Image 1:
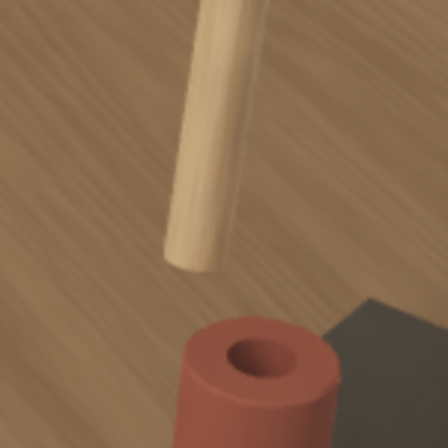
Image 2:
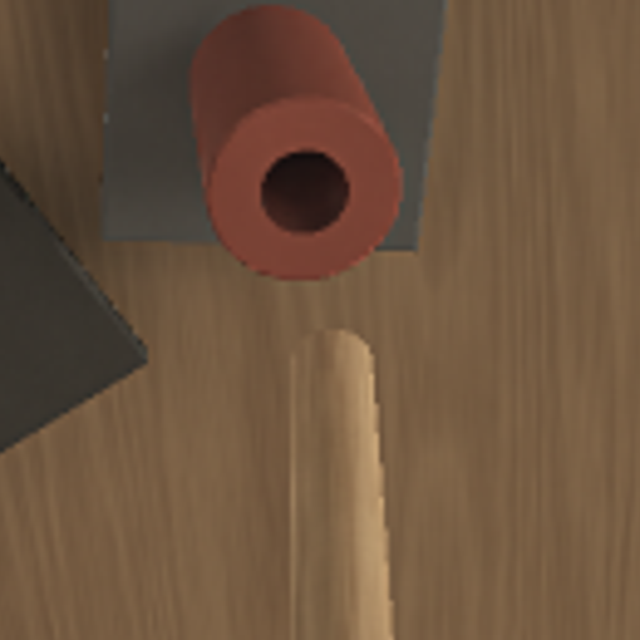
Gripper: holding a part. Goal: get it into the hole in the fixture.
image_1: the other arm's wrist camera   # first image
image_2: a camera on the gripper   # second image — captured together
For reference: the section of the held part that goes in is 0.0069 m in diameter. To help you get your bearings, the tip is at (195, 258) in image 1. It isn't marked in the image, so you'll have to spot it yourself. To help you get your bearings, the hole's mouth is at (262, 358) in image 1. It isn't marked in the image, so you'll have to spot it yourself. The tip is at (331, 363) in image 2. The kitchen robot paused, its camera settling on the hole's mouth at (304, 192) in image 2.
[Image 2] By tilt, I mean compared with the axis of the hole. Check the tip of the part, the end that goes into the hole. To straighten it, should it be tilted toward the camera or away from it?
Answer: Away from it
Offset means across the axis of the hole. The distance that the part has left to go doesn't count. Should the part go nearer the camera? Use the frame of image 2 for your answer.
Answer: Yes
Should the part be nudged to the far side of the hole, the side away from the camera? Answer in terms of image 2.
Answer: No
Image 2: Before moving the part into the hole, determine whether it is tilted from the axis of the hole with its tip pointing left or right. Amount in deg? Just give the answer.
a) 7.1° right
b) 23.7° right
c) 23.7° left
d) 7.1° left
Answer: a
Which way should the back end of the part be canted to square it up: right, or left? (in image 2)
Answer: It should be canted right.
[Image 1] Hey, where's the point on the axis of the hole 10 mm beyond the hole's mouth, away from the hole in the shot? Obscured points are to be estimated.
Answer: (273, 276)
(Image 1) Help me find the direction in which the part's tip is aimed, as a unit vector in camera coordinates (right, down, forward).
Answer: [-0.15, 0.93, 0.34]
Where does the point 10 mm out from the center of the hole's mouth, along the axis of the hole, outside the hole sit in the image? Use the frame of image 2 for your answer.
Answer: (319, 239)
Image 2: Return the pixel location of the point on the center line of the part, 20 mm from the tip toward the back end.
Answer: (337, 514)
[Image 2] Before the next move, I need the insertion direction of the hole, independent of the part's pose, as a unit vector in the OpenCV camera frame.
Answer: [0.01, -0.43, 0.90]
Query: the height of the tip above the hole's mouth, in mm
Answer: 4
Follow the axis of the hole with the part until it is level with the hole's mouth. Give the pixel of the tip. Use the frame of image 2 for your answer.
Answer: (324, 340)
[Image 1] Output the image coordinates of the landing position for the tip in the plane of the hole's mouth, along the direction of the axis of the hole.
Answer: (191, 292)
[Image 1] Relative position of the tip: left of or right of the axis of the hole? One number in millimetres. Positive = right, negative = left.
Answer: -8
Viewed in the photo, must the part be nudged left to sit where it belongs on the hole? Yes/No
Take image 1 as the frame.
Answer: No
